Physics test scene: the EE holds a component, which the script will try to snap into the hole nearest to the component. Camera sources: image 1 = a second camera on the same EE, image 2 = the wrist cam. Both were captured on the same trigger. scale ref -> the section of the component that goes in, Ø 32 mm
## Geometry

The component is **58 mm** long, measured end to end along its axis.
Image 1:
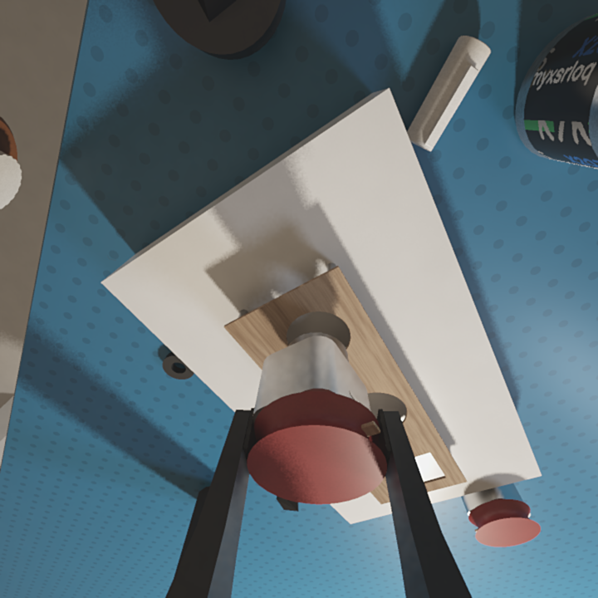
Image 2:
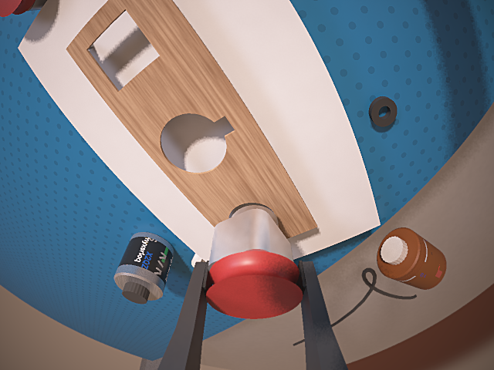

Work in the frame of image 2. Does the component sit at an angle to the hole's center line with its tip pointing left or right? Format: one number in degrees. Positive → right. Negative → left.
-1

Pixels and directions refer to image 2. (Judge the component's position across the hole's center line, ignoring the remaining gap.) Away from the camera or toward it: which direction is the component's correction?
Away from the camera.

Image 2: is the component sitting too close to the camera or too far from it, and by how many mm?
too close to the camera, 6 mm

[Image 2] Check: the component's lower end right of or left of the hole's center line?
right

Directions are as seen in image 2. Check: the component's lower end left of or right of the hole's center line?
right

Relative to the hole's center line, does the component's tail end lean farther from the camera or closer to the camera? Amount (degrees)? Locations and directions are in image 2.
closer, 1°
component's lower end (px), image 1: (316, 356)
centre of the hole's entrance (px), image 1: (318, 338)
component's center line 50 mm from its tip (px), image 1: (316, 447)
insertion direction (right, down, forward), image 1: [0.03, -0.51, 0.86]
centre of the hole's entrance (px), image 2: (252, 220)
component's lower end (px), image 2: (254, 222)
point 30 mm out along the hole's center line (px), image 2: (251, 254)
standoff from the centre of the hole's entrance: 7 mm
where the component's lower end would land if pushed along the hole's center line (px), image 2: (254, 214)
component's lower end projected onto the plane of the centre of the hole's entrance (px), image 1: (315, 346)

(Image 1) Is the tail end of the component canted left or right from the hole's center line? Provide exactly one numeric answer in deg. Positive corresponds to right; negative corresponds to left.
-1
